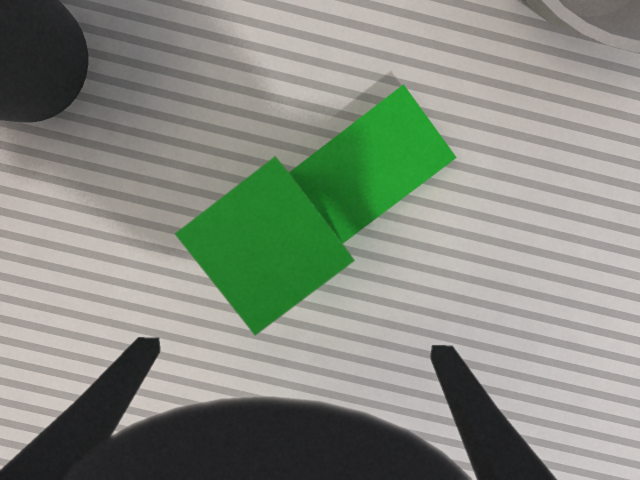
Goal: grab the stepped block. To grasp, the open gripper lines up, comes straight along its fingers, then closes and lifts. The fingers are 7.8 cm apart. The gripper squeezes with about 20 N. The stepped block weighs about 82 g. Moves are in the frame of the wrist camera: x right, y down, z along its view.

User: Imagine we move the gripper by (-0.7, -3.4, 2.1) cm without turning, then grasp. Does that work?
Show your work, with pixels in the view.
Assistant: Open fingertips: (163, 227) and (395, 233)
Their height above the table: 3.1 cm
Way in: clear.
The fingers overlap it by 3.3 cm from their tips.
Width at the pads: 4.6 cm
Once gripped, the pads press on it head-on.
Weight: about 82 g
Center of mass: (299, 221)
The pads can hold that.
Answer: Yes
